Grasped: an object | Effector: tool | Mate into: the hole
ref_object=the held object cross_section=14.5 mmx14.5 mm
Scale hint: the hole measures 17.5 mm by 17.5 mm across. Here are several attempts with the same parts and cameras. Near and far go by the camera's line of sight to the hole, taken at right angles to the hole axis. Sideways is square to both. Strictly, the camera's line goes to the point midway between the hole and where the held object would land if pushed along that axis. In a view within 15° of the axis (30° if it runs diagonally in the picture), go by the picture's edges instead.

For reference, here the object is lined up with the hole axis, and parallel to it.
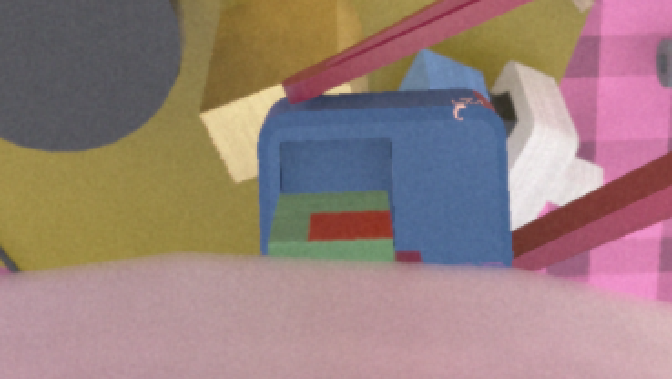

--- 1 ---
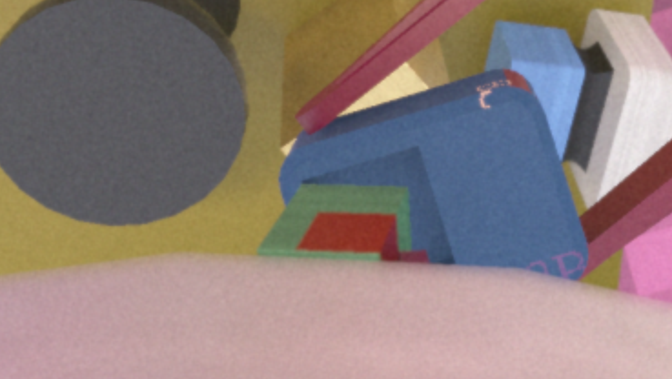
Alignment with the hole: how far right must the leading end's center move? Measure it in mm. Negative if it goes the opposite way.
2.4
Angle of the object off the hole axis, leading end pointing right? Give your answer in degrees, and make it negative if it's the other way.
7
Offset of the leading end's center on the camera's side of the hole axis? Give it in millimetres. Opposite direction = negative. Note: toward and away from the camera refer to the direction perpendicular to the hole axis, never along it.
0.4
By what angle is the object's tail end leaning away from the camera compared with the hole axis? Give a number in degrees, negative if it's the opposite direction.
7
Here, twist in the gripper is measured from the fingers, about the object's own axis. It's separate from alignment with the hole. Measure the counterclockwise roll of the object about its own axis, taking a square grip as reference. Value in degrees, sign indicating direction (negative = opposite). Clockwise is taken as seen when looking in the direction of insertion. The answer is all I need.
1
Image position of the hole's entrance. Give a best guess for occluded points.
(378, 222)
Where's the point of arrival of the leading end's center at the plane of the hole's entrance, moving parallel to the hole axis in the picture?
(362, 216)

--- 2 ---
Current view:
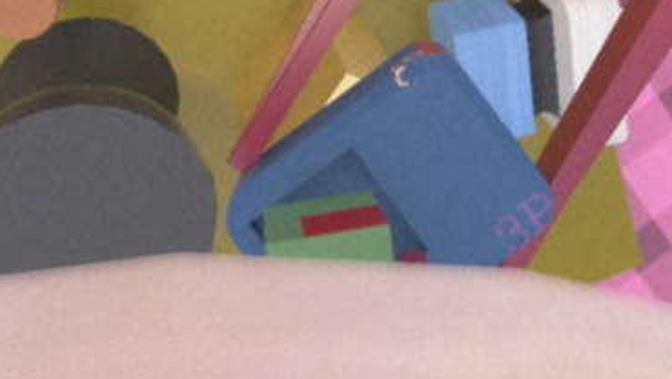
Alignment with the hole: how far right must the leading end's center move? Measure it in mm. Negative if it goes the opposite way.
1.8
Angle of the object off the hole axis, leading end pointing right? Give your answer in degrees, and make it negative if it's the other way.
-5
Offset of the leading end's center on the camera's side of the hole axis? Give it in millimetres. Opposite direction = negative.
-1.4
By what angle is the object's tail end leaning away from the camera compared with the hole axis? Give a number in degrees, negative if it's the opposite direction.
-4
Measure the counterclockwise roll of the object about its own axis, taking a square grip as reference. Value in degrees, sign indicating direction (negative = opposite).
6
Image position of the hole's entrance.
(338, 236)
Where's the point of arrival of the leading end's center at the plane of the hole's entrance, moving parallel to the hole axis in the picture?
(324, 246)

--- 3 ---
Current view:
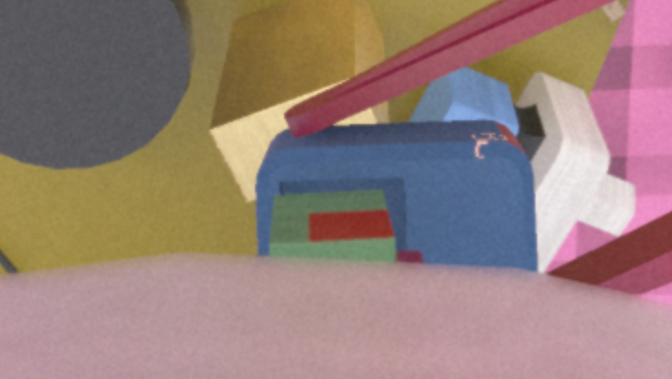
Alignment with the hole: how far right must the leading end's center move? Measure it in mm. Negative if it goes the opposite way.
1.8
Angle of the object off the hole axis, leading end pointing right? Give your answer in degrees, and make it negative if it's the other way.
-4
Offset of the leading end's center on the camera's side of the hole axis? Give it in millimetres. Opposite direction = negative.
1.6
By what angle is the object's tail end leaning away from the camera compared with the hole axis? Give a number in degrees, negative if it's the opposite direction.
0
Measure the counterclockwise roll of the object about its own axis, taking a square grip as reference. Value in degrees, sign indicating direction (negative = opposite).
0
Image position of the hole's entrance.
(344, 242)
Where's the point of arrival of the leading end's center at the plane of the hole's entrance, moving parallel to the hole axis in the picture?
(332, 229)

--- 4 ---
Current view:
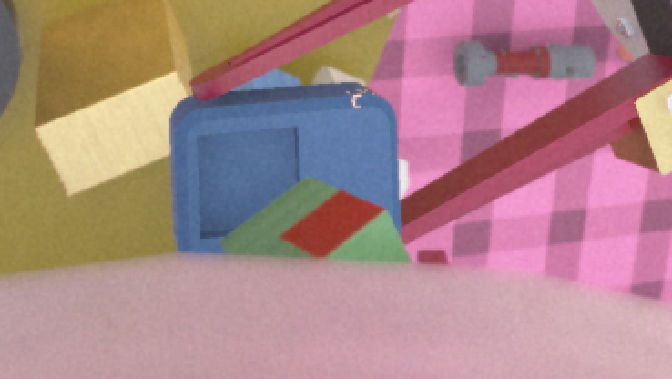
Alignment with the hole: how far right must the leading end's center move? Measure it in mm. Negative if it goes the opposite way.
0.3
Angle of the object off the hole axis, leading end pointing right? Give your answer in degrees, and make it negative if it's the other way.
-15
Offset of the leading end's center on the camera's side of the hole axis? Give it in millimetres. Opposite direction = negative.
1.6
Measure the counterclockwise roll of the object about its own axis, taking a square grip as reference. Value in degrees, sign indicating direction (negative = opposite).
25
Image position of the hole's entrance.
(249, 182)
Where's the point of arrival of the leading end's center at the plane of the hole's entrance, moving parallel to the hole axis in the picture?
(243, 174)
